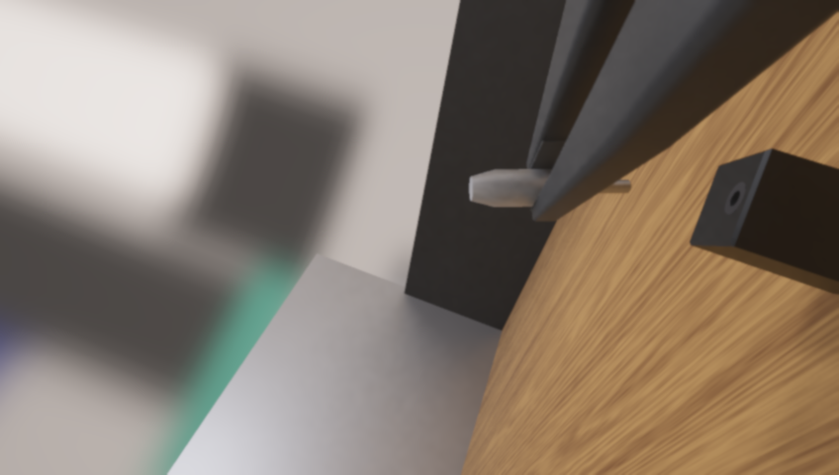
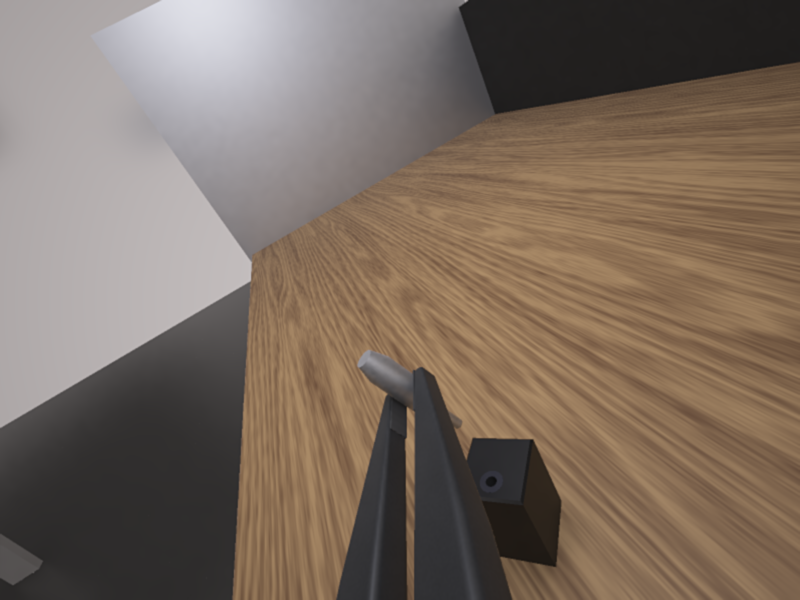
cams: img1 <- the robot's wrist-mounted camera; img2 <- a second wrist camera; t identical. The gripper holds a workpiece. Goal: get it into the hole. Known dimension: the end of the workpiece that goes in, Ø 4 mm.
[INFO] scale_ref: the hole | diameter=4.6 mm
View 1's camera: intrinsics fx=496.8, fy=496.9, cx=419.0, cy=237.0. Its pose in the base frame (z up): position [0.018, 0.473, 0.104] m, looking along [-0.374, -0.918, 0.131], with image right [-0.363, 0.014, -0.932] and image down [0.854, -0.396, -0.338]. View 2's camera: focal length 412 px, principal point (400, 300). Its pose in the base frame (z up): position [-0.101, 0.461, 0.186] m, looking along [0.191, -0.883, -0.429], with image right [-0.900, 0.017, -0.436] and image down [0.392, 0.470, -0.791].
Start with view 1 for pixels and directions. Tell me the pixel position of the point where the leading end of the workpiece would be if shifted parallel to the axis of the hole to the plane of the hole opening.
(718, 215)
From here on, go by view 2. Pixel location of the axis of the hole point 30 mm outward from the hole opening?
(462, 431)
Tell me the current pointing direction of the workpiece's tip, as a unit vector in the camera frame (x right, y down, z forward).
[0.75, 0.58, 0.32]
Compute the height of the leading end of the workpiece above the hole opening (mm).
26 mm
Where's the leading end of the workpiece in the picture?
(459, 424)
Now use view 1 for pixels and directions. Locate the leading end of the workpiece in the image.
(629, 186)
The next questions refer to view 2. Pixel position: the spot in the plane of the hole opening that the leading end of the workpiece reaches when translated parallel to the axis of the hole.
(483, 466)
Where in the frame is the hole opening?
(491, 481)
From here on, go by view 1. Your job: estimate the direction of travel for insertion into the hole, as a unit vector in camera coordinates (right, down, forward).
[0.93, 0.34, -0.13]
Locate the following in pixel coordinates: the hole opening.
(735, 198)
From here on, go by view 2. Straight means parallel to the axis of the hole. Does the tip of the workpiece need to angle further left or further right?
Further left
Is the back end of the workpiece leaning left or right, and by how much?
Left, 22°
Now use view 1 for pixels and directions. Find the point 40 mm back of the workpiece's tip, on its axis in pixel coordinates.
(494, 188)
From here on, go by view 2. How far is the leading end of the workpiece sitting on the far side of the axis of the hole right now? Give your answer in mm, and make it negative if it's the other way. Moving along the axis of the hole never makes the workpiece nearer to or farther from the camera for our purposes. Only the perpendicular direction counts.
8
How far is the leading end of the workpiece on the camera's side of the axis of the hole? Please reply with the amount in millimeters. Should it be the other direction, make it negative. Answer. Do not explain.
-8
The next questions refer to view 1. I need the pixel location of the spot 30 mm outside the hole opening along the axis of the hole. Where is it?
(627, 163)
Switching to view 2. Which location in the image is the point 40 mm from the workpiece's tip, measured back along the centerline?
(379, 369)
